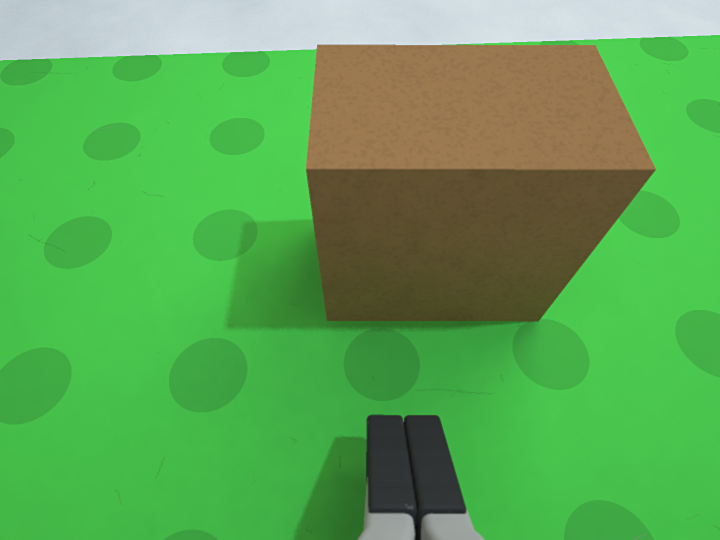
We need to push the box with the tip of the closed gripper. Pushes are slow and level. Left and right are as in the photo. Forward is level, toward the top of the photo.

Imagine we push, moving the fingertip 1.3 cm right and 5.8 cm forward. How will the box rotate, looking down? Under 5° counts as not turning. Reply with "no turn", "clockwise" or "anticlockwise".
no turn

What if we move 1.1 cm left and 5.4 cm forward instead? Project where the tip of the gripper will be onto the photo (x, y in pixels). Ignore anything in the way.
[356, 253]

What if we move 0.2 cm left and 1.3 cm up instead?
[399, 430]
